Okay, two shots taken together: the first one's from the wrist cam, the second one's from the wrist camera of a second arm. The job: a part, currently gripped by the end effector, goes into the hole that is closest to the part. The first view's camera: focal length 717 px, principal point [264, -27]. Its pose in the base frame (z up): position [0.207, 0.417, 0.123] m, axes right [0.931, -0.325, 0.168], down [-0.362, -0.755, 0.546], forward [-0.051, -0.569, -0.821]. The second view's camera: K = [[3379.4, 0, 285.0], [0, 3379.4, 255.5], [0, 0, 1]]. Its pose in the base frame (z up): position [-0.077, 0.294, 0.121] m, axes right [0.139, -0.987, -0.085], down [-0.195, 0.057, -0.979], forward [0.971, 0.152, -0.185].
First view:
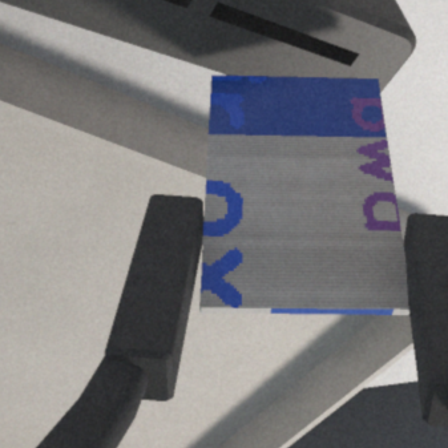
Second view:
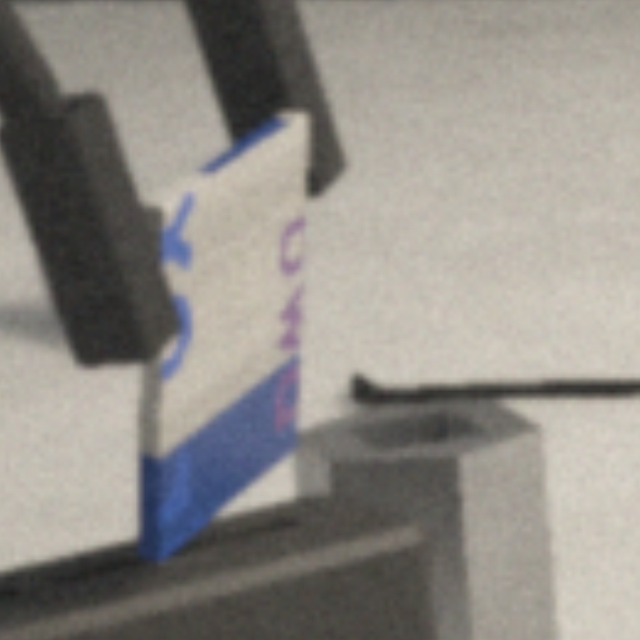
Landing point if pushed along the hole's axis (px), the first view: [288, 60]
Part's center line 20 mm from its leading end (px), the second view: [224, 290]
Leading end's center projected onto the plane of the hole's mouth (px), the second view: [224, 552]
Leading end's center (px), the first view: [294, 80]

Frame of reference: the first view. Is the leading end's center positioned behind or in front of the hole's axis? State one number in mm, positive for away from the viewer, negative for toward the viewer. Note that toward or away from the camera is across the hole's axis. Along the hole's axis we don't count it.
+4.6

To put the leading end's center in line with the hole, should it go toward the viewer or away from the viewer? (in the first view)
Toward
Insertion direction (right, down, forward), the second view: [0.09, 0.98, 0.18]

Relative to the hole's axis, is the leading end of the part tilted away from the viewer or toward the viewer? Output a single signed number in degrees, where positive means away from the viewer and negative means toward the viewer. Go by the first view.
-9

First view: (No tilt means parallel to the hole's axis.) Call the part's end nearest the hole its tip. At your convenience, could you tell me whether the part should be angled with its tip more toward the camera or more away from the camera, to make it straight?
Away
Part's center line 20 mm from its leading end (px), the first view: [301, 211]

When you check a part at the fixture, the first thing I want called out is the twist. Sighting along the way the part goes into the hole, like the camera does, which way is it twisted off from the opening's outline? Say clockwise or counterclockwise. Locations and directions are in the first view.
counterclockwise

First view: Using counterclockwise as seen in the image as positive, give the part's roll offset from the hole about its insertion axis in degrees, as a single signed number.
28
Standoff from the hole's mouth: 4.5 mm
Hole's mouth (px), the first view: [287, 35]
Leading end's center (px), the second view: [219, 502]
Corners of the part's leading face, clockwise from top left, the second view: [137, 557], [276, 445], [297, 450], [159, 563]
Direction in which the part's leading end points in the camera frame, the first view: [-0.01, -0.71, 0.70]
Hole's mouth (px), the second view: [176, 550]
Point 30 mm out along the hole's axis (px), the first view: [339, 202]

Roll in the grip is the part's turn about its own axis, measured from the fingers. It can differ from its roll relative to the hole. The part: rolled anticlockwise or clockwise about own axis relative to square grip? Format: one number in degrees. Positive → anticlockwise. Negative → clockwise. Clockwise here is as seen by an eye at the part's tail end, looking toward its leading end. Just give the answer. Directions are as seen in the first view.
-3

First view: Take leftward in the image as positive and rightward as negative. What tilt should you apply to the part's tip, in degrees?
11°
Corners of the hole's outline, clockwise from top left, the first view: [217, 1], [360, 53], [350, 66], [208, 16]
